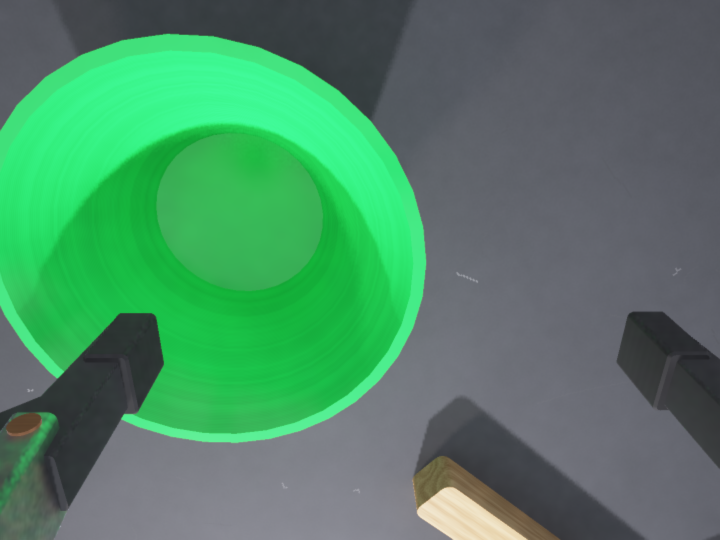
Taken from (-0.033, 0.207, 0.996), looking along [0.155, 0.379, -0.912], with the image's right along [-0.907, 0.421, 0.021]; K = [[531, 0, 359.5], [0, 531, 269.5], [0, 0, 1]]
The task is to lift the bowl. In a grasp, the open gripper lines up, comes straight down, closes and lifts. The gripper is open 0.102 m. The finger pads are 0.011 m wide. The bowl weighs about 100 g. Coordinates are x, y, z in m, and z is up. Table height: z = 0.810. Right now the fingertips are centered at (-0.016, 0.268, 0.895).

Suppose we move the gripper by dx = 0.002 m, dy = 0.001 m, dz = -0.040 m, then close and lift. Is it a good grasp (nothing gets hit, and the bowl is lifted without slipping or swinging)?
No.

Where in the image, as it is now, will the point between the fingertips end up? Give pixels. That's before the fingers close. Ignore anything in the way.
(376, 271)

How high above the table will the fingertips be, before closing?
0.045 m

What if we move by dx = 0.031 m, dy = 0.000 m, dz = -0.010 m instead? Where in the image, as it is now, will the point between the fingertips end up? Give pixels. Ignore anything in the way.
(274, 365)

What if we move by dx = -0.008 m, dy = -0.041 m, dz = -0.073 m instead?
(348, 106)
